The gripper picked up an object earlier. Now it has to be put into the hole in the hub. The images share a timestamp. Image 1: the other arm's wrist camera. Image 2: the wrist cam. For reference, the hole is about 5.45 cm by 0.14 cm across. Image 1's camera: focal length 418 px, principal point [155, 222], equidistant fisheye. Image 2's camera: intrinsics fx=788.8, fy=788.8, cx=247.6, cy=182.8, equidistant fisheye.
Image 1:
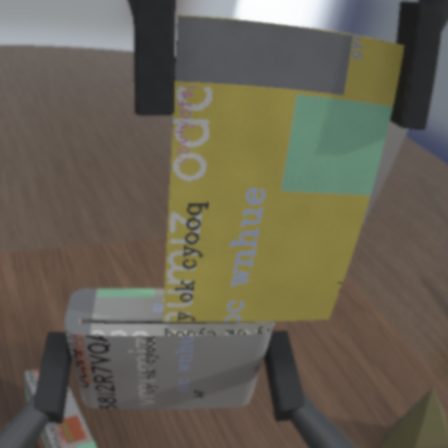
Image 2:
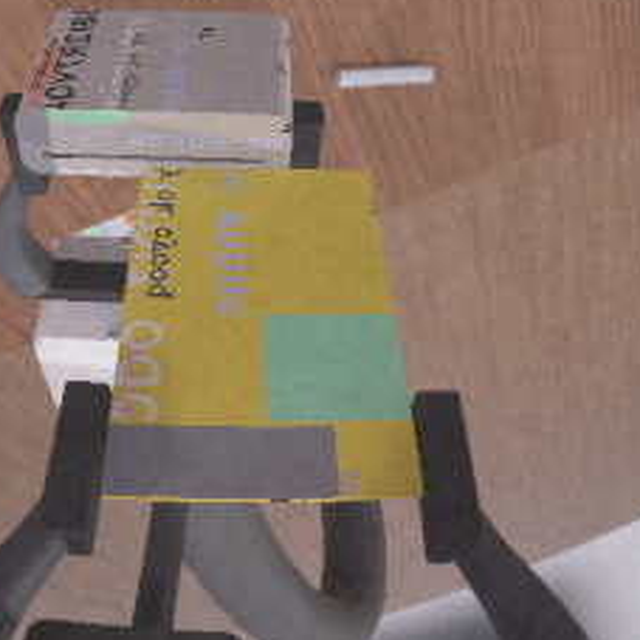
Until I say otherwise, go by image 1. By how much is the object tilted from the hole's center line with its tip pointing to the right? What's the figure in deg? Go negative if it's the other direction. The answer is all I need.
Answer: -1

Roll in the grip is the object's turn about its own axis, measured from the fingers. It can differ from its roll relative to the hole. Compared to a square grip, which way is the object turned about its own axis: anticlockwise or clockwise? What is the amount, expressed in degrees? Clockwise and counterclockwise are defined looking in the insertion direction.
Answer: 0°

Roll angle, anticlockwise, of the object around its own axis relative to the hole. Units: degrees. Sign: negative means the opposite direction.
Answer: 0

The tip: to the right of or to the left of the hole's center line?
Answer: Right

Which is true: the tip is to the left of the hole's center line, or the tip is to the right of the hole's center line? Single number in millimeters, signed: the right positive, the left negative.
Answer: 25.1

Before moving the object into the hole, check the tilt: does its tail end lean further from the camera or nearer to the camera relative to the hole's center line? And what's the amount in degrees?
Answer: Further, 3°
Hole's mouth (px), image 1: [168, 321]
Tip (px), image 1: [249, 321]
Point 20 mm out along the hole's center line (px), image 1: [169, 273]
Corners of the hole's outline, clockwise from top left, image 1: [84, 318], [251, 318], [251, 321], [83, 322]
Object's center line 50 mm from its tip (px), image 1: [280, 173]
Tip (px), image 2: [255, 169]
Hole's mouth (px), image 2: [150, 159]
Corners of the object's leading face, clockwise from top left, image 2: [148, 166], [361, 169], [361, 172], [148, 169]
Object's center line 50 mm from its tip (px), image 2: [259, 334]
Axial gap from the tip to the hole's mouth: 0.9 mm
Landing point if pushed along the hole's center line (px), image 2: [255, 167]
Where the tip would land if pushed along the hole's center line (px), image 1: [249, 323]

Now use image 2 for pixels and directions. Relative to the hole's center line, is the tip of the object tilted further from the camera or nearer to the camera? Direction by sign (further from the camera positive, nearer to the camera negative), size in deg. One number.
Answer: 3

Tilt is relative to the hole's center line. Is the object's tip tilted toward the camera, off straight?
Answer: No.
